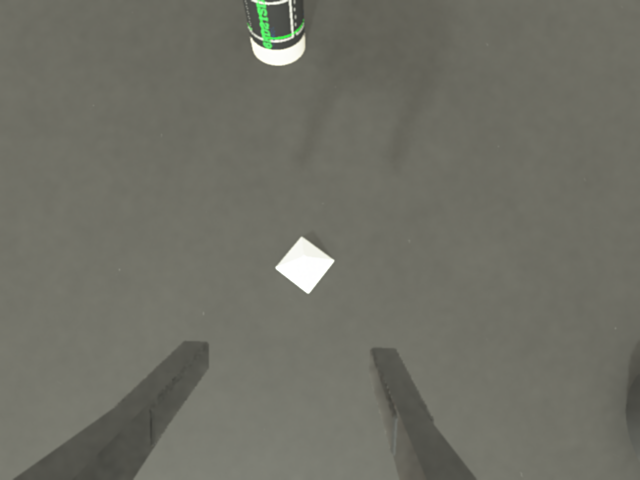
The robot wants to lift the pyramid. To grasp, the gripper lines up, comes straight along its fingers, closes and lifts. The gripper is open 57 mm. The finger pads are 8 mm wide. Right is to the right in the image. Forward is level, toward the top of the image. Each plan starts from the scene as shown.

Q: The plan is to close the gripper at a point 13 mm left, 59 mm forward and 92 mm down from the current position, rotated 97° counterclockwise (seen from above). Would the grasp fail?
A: Yes

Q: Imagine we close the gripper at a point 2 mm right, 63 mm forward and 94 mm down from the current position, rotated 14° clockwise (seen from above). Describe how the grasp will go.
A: It slips out of the fingers as they lift.

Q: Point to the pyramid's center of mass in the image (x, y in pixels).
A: (304, 262)

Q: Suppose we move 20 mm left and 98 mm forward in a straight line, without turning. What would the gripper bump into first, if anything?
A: Nothing
